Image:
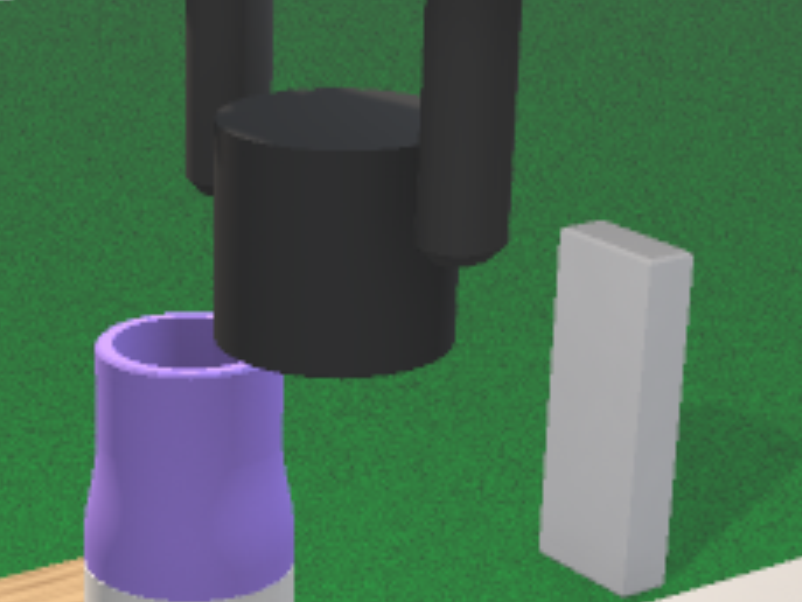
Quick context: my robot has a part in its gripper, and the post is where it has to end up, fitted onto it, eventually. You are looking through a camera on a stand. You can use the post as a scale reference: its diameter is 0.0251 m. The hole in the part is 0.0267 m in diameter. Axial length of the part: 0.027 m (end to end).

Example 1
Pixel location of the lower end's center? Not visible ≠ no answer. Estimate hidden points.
(333, 337)
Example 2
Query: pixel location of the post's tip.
(189, 342)
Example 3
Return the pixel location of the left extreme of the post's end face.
(99, 341)
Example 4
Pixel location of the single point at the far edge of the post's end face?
(192, 312)
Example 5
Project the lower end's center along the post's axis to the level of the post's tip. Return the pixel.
(331, 400)
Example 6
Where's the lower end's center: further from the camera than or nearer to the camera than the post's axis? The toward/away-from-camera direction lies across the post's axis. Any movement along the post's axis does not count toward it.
nearer
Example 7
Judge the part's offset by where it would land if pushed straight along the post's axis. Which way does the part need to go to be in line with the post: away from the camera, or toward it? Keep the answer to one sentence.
It needs to go away from the camera.
